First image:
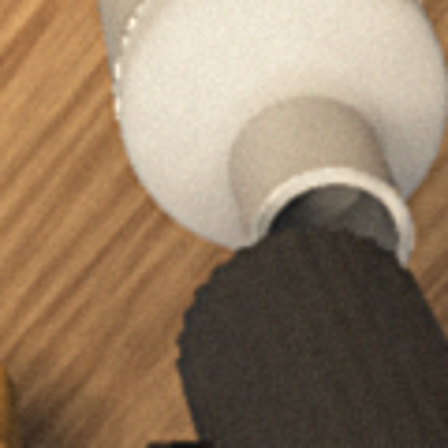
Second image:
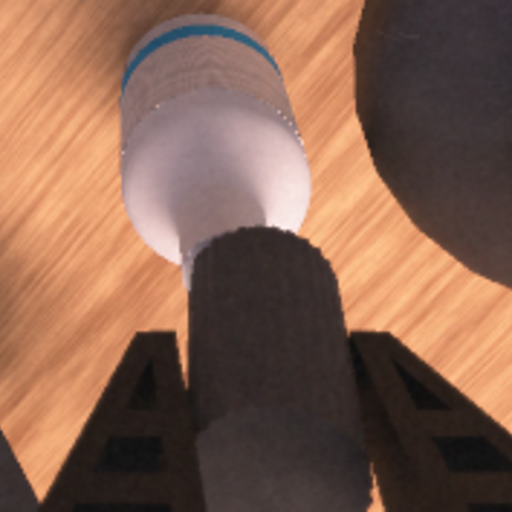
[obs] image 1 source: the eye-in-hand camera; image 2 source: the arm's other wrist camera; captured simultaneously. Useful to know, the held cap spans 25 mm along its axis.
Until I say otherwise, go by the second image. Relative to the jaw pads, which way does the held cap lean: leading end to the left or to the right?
right
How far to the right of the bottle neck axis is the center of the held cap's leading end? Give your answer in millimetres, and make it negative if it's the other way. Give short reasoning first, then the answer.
Leading end at x=263, y=290, bottle neck at x=229, y=274
Gap along the axis ≈ 6.0 mm
Pushed straight on, it lands at x=256, y=254
Its miss has a component of 30.1 px to the right
Scale that way ≈ 8.55 px/mm
Offset = 30.1 / 8.55 = 3.5 mm
=> 3.5
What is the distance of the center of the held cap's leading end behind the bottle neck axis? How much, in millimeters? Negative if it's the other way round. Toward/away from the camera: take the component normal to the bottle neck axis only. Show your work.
The second image: leading end at x=263, y=290, bottle neck at x=229, y=274
The first image: leading end at x=301, y=339, bottle neck at x=331, y=243
Let g be the gap along the axis, d the offset away from the second image's camera, and s the offset to the right in the second image
s ≈ 3.5 mm
In the second image it looks 2.0 mm out along the axis: 0.62 g + 0.79 d - 0.02 s = 2.0
In the first image it looks 4.9 mm out along the axis: 0.6 g - 0.79 d - 0.11 s = 4.9
Solving: g = 6.0 mm, d = -2.1 mm
=> -2.1
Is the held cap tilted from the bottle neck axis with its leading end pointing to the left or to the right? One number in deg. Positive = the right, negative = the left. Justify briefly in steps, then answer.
Leading end at x=263, y=290
20 mm back along its center line: x=274, y=439
If it were straight, that would be at x=292, y=440
The difference has a component of 18.4 px to the left
At about 10.89 px/mm, that's 18.4 / 10.89 = 1.7 mm
Its back end leans asin(1.7 / 20) = 5° that way, so its leading end points to the right
=> 5
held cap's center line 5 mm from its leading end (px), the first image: x=324, y=393
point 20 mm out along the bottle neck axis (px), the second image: x=250, y=411
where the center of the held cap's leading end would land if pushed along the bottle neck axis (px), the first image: x=284, y=280
